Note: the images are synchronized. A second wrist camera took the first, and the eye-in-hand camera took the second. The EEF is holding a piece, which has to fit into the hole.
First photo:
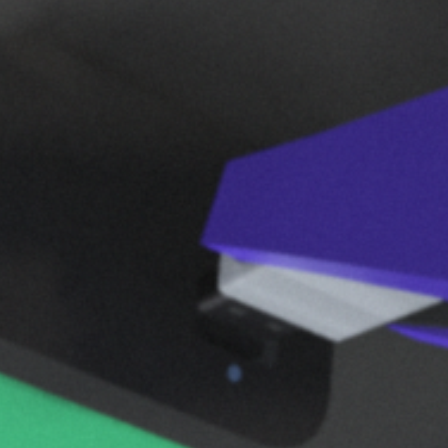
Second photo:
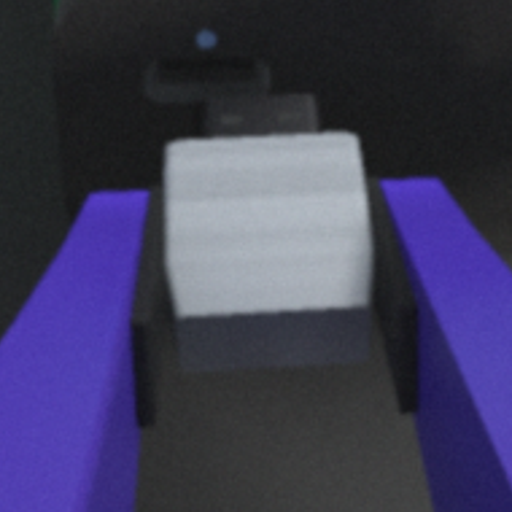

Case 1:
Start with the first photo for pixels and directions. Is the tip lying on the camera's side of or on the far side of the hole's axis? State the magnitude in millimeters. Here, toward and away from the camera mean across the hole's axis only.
camera's side, 4.5 mm
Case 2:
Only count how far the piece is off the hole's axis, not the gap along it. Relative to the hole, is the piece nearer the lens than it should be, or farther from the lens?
Nearer
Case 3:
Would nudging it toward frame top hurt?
Yes
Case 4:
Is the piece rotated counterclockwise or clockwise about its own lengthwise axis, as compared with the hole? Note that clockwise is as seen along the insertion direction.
counterclockwise
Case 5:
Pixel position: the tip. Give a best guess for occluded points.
(237, 307)
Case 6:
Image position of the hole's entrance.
(237, 334)
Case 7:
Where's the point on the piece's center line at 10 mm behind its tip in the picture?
(291, 282)
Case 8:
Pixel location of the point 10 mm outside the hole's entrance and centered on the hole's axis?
(287, 312)
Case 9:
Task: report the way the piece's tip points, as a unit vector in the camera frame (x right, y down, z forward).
[-0.47, 0.30, 0.83]
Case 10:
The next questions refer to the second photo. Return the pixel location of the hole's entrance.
(206, 80)
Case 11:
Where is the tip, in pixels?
(258, 115)
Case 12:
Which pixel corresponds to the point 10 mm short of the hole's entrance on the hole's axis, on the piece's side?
(207, 139)
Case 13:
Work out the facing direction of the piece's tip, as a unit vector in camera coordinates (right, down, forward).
[-0.07, -0.58, 0.81]
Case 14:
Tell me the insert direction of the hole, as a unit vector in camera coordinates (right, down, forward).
[-0.07, -0.58, 0.81]
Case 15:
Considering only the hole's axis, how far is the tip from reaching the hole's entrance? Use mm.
6.9 mm
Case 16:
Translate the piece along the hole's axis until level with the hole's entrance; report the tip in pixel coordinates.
(256, 75)
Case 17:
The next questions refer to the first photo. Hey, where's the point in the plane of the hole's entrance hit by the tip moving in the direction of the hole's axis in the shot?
(204, 323)
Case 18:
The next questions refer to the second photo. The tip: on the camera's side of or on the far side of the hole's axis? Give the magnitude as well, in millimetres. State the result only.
camera's side, 0.3 mm
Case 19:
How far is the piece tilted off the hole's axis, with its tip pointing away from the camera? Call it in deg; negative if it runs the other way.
0.0
